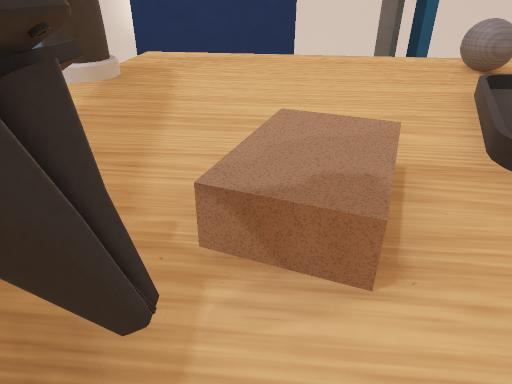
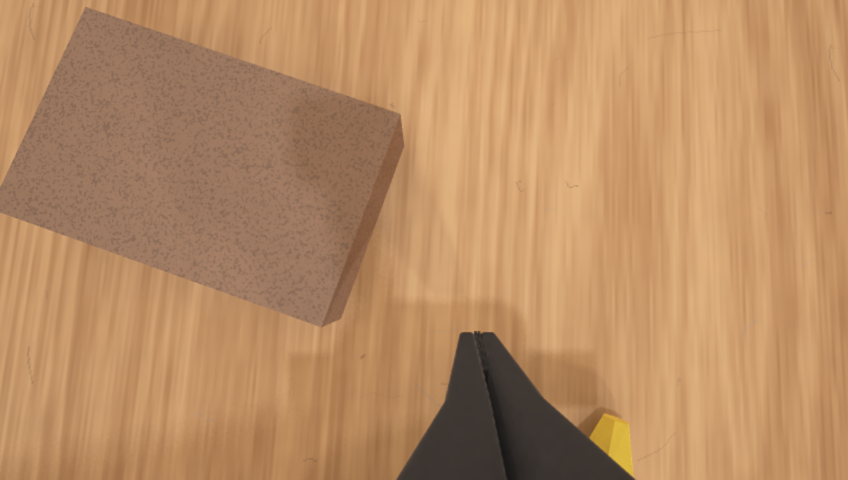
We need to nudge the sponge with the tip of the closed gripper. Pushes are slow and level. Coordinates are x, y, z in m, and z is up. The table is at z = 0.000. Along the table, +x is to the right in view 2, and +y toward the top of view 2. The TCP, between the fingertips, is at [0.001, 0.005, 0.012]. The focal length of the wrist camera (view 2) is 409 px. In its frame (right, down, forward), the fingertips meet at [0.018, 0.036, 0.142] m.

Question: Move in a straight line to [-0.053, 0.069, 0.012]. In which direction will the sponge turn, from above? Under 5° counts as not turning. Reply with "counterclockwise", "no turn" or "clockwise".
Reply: counterclockwise
